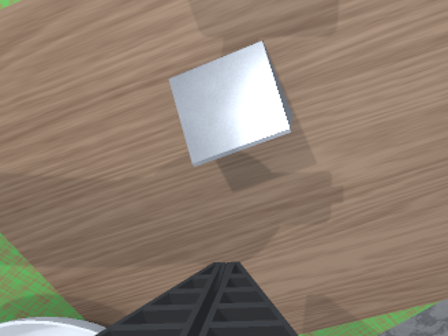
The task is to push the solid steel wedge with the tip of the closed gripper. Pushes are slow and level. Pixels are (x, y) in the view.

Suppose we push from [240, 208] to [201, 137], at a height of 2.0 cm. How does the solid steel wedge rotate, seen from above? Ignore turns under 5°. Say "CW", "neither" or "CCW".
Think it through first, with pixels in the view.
In the view, it goes mostly up.
The center of mass is at [234, 111]. Projected to the push's height, it's at [231, 117].
The push's line passes left of the center of mass.
Pushing up, left of the center of mass, turns it clockwise.
Answer: CW
